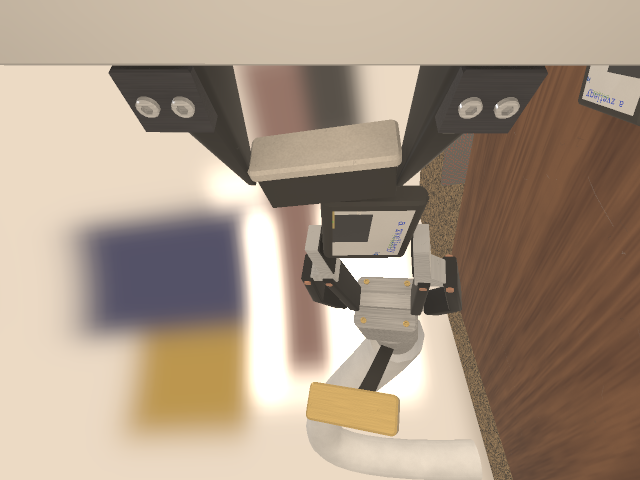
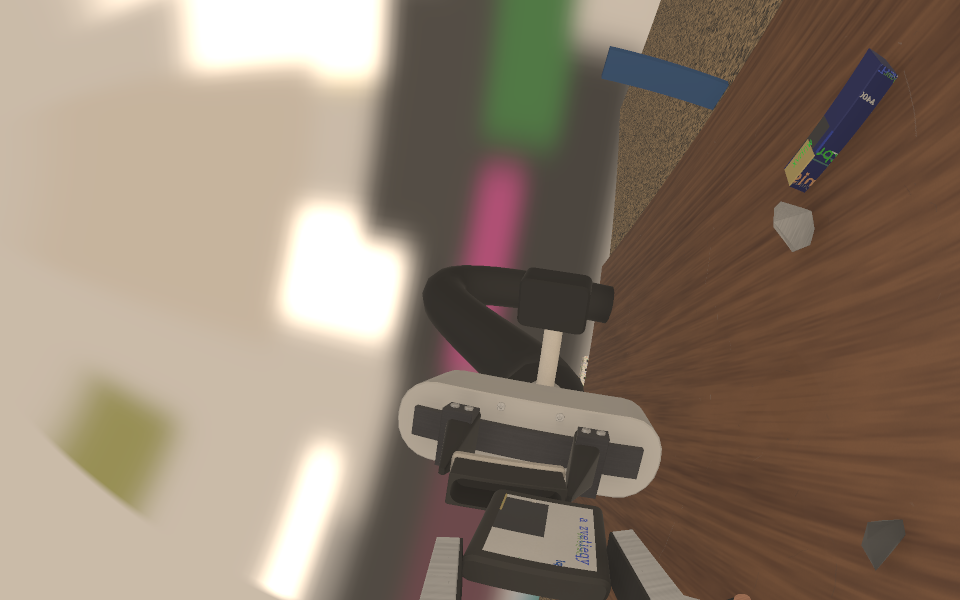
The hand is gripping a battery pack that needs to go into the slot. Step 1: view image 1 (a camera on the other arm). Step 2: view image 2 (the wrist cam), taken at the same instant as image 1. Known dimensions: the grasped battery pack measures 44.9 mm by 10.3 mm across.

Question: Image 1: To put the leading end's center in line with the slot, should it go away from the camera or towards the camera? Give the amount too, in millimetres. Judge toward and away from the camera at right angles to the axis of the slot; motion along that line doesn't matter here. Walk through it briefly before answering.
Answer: Image 1: leading end at (374, 193), slot at (332, 187)
Image 2: leading end at (547, 508), slot at (506, 498)
Let g be the gap along the axis, d the offset away from image 1's camera, and s the offset to the right in image 1
s ≈ 16.5 mm
In image 1 it looks 7.0 mm out along the axis: 0.61 g - 0.79 d + 0.08 s = 7.0
In image 2 it looks 4.1 mm out along the axis: 0.46 g + 0.86 d + 0.22 s = 4.1
Solving: g = 5.9 mm, d = -2.6 mm
Answer: away, 2.6 mm

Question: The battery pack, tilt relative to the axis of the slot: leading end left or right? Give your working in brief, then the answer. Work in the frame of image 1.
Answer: Leading end at (374, 193)
50 mm back along its center line: (364, 248)
If it were straight, that would be at (378, 246)
The difference has a component of 14.0 px left
At about 1.84 px/mm, that's 14.0 / 1.84 = 7.6 mm
Its tail end leans asin(7.6 / 50) = 9° that way, so its leading end points right
Answer: right

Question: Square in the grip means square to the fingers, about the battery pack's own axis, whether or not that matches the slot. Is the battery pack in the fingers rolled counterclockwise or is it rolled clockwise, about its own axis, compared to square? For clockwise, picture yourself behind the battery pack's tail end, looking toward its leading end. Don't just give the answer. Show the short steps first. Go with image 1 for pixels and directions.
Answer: Across its leading end, its midline runs from (323, 194) to (425, 193)
Square in the fingers, that would run from (323, 188) to (426, 199)
So it's rolled about 8° clockwise
Answer: clockwise
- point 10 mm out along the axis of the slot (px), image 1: (335, 201)
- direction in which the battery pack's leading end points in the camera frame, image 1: [-0.04, -0.47, -0.88]
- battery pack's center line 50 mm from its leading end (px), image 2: (535, 579)
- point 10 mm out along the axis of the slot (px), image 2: (505, 509)
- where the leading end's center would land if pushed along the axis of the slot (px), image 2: (546, 501)
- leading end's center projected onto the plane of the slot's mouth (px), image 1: (373, 185)

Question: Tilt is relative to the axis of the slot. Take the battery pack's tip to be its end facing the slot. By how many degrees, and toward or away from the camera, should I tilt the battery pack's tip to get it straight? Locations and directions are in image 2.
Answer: 3 degrees, toward the camera.
